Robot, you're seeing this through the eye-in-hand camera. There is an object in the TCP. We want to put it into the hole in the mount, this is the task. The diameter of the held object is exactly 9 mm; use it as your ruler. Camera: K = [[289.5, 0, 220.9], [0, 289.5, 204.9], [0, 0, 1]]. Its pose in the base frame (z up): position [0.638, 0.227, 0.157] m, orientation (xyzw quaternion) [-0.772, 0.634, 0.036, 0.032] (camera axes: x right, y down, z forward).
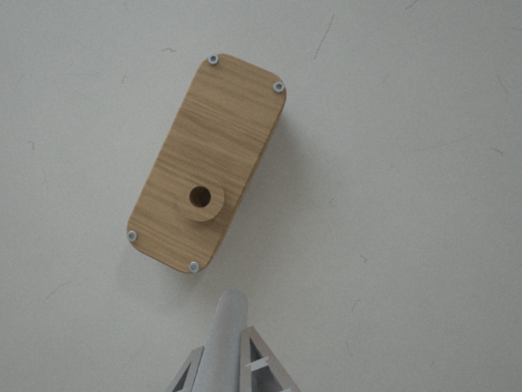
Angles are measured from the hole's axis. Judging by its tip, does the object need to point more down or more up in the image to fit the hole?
down

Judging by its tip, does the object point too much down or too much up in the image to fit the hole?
up

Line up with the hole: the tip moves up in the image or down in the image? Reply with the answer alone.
up

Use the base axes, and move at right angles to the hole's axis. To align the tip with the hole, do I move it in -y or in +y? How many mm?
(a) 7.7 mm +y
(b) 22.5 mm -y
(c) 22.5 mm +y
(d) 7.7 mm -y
c

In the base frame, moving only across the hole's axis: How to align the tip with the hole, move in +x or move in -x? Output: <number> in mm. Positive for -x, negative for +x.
-29.6

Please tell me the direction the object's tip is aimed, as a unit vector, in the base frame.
[0.05, 0.01, -1.00]

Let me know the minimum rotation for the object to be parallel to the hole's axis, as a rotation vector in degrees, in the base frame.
[0, 3, 0]

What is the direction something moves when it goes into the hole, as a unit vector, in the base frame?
[0.00, 0.00, -1.00]
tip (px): (233, 303)
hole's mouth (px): (200, 196)
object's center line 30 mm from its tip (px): (224, 360)
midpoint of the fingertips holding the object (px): (226, 346)
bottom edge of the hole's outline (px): (200, 207)
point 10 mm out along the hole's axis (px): (195, 196)
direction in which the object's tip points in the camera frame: [0.10, -0.04, 0.99]

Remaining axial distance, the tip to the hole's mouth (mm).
Can't tell exactly when looking along the axis: about 32 to 45 mm. A side view would settle it.
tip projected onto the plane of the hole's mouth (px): (238, 275)
